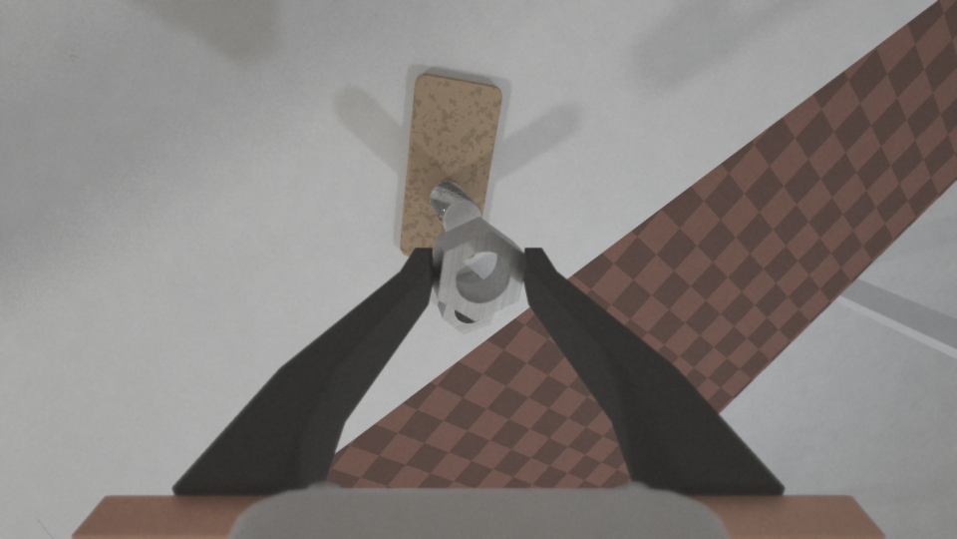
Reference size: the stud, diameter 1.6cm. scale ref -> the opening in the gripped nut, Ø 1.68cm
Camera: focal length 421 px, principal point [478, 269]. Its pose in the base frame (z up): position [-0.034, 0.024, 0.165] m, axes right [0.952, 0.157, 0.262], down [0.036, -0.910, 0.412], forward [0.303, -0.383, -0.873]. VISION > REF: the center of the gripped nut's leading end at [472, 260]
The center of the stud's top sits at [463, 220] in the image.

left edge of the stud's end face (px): [444, 221]
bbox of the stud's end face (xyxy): [444, 201, 481, 237]
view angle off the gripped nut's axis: 28°
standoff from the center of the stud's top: 29.6 mm
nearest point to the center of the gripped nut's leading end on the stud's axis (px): [484, 248]
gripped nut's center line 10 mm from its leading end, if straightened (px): [480, 273]
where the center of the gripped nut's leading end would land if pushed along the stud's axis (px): [452, 229]

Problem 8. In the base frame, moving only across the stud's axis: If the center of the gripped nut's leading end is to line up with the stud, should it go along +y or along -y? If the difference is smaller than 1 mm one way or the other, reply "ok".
+y

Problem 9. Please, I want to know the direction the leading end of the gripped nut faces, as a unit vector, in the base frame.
[0.00, 0.00, -1.00]

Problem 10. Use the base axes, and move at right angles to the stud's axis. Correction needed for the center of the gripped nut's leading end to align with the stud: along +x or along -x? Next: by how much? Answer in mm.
+x, 3.6 mm

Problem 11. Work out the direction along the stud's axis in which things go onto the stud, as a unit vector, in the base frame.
[0.00, 0.00, -1.00]

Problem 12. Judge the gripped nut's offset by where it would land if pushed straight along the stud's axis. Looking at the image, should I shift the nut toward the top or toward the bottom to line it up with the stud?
Shift it toward the top of the image.

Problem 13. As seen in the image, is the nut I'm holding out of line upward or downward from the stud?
downward

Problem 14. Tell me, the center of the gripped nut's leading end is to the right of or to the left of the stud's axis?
left

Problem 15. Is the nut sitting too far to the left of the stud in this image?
Yes

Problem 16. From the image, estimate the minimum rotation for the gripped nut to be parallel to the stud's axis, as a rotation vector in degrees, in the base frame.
[0, 0, 0]

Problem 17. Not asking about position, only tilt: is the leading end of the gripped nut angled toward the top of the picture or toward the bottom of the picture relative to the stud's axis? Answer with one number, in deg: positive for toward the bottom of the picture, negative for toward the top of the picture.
0
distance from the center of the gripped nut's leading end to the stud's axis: 5.5 mm
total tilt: 0°
